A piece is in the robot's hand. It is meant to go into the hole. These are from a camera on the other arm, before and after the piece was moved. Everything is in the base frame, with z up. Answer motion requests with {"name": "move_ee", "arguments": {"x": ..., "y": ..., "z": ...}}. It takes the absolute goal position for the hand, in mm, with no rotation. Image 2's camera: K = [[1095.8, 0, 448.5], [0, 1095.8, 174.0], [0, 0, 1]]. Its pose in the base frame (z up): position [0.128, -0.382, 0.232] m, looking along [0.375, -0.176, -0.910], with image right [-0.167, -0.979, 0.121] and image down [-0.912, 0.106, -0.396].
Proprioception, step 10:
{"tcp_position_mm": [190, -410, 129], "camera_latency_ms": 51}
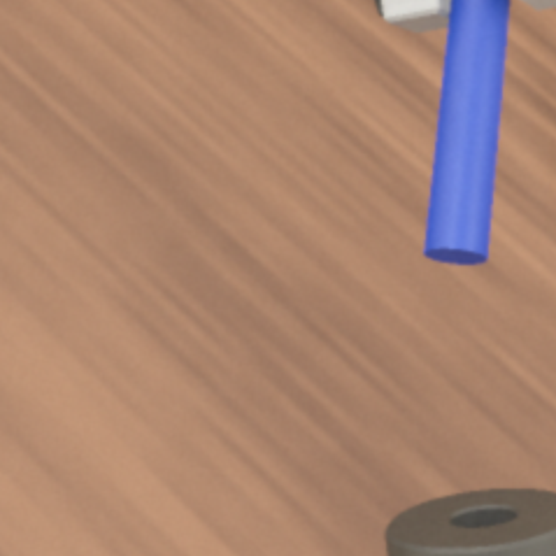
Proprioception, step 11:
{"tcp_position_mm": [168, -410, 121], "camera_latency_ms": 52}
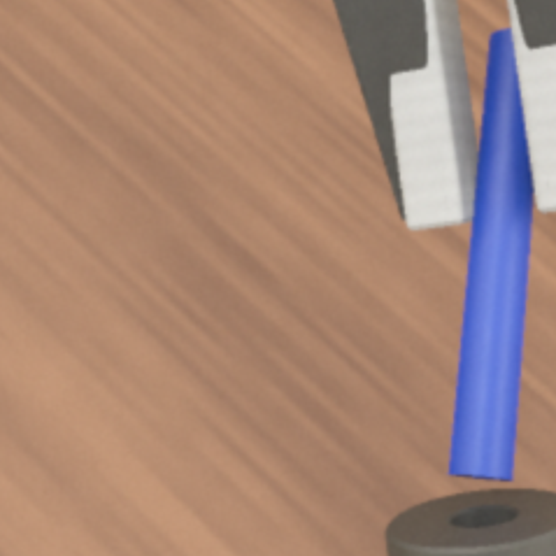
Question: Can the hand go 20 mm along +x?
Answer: {"name": "move_ee", "arguments": {"x": 188, "y": -410, "z": 121}}
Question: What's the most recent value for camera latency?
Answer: 52 ms
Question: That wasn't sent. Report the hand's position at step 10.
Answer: [190, -410, 129]
